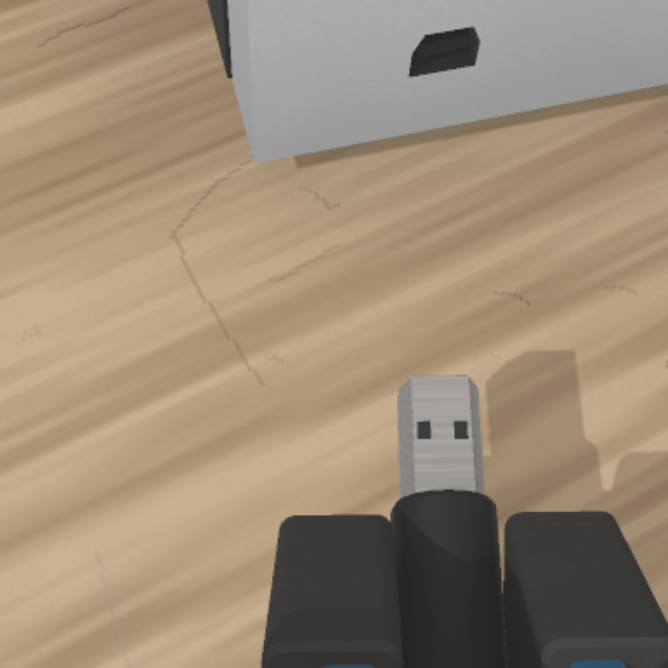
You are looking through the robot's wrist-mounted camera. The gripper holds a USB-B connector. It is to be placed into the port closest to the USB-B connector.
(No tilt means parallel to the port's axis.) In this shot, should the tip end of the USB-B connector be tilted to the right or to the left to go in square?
It should be tilted to the left.

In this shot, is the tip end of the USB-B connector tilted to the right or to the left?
It's tilted to the right.

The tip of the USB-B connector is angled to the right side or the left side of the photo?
It is angled to the right side.

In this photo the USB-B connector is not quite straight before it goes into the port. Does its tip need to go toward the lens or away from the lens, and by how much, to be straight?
Toward the lens, 5°

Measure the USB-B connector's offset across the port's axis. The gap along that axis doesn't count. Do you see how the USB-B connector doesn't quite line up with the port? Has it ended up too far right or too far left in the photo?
It's ended up too far left.

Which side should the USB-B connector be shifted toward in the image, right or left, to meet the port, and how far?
Right, 12.9 mm
